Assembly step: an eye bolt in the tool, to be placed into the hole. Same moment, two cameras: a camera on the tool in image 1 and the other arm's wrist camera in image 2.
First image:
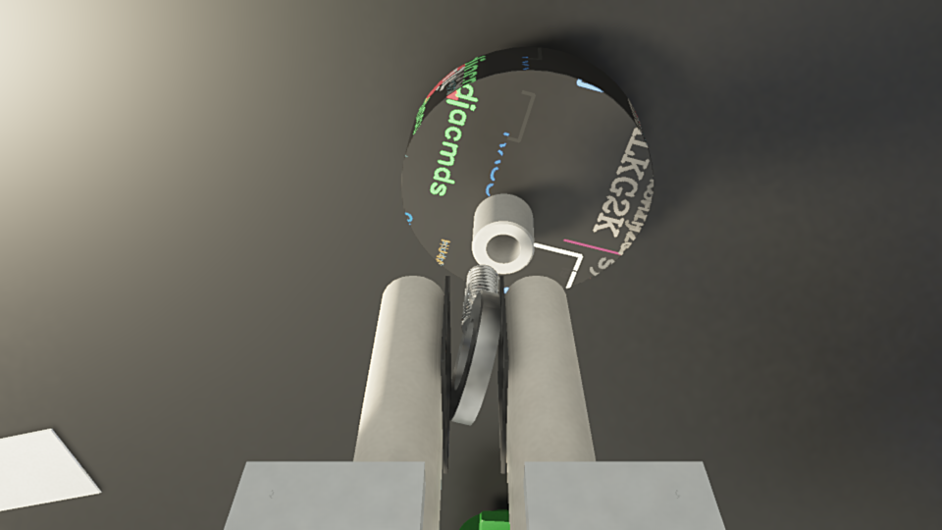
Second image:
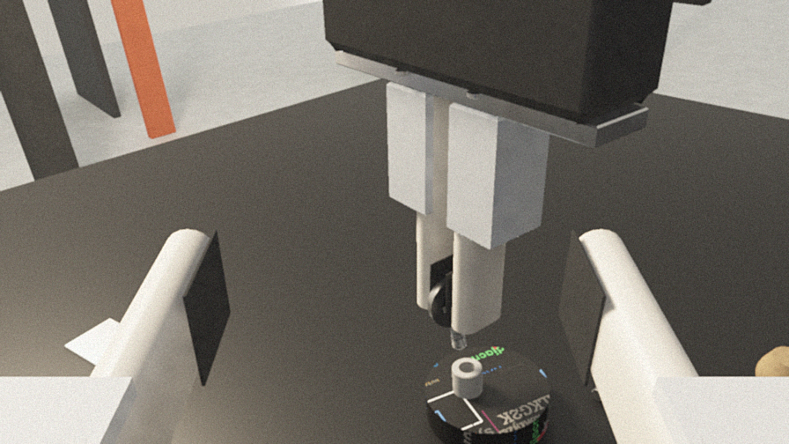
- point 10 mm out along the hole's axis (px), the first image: [503, 277]
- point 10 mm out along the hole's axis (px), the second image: [466, 348]
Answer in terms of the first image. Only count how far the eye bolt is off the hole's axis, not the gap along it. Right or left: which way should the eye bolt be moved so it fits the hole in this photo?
right
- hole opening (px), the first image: [503, 249]
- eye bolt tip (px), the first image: [483, 276]
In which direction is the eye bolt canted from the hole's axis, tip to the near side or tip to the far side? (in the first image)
near side
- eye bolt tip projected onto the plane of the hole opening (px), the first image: [484, 249]
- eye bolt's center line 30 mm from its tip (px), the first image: [470, 389]
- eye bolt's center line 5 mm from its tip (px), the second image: [458, 335]
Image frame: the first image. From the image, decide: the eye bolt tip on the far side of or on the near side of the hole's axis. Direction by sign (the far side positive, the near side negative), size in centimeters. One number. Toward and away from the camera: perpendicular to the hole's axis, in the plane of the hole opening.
0.0
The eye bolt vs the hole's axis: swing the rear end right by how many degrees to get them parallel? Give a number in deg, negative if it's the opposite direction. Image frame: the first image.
2
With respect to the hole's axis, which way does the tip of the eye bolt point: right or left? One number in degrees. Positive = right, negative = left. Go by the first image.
2
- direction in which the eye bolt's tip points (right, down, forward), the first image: [0.07, -0.59, 0.80]
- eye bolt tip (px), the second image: [459, 345]
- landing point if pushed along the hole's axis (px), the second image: [460, 363]
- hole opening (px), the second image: [467, 367]
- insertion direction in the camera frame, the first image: [0.04, -0.55, 0.83]
